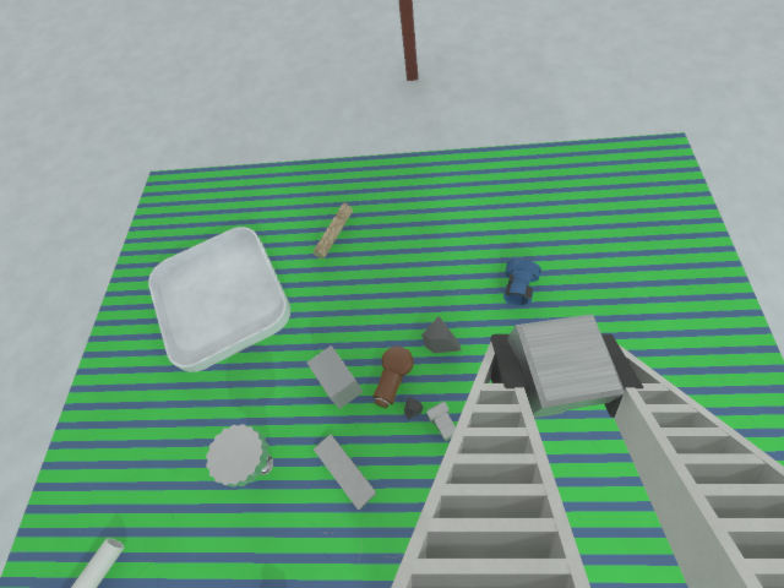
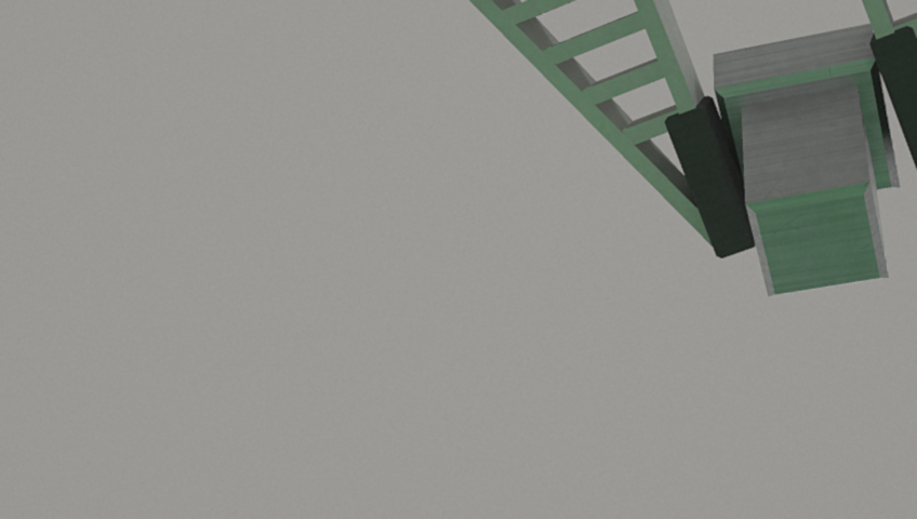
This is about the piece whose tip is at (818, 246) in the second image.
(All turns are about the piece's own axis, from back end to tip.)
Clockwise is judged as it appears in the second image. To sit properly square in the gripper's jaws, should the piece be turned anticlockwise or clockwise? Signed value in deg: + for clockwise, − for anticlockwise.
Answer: -10
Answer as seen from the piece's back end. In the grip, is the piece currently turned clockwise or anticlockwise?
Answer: anticlockwise
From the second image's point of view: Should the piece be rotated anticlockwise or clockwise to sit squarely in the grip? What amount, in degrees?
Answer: anticlockwise, 10°
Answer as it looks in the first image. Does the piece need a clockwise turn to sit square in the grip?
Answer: yes
